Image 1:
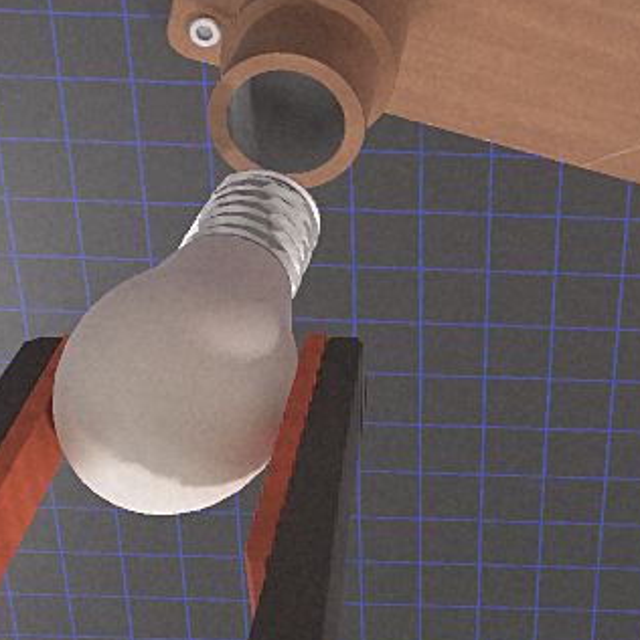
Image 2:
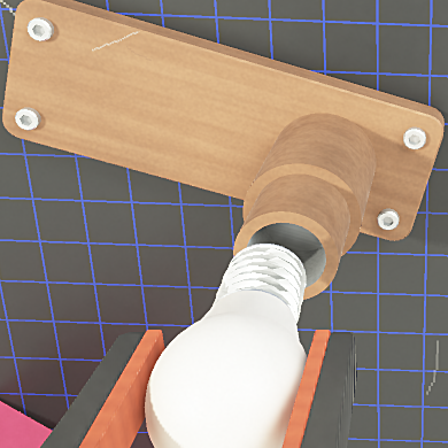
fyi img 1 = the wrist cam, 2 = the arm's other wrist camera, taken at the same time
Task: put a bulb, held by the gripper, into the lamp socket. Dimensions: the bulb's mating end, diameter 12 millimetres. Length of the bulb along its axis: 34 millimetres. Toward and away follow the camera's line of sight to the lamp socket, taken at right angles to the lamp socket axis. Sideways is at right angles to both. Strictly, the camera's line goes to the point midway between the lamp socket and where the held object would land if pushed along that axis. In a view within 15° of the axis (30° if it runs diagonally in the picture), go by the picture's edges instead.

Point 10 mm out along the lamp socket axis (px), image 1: (266, 171)
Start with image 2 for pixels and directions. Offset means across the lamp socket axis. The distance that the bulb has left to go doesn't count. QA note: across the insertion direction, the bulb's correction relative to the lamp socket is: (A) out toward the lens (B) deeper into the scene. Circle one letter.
B
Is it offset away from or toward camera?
Toward
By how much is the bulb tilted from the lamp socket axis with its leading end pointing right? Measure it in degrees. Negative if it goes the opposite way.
-4
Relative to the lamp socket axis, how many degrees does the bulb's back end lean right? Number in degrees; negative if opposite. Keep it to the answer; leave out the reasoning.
4
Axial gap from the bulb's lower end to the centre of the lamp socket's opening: 11 mm
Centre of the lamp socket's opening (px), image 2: (285, 257)
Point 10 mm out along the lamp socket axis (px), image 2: (271, 294)
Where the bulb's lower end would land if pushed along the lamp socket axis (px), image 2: (284, 234)
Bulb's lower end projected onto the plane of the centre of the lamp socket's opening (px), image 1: (288, 156)
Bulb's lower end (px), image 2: (267, 275)
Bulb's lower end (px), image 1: (266, 215)
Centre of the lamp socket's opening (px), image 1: (286, 122)
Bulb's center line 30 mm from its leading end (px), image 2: (221, 429)
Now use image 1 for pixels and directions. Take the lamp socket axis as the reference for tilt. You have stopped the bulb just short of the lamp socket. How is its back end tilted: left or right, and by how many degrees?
Left, 4°
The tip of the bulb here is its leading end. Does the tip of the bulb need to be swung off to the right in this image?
No.
